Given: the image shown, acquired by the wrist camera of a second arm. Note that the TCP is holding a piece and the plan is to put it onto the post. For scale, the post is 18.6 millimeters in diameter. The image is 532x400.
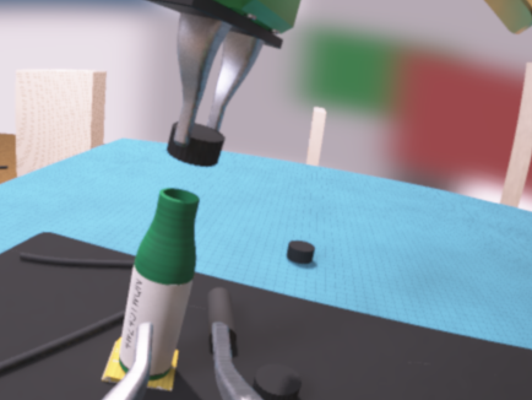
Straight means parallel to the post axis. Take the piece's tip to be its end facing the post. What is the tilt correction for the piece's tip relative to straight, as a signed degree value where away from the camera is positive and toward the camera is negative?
-8°
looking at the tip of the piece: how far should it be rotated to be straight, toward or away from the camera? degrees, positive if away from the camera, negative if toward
-8°
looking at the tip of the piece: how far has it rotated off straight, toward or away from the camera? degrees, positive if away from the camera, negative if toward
+8°
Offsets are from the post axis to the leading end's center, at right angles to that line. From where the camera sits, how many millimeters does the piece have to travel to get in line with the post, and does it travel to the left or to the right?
1.8 mm, to the left
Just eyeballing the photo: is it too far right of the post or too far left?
It's too far right.
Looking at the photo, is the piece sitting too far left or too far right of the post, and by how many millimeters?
Too far right, 1.8 mm
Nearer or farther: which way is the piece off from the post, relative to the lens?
Farther
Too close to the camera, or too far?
Too far.
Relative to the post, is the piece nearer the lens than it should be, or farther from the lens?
Farther
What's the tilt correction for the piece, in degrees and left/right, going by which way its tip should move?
3° right
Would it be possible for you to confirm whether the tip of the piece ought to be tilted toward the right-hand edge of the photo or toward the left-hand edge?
It ought to be tilted toward the right-hand edge.
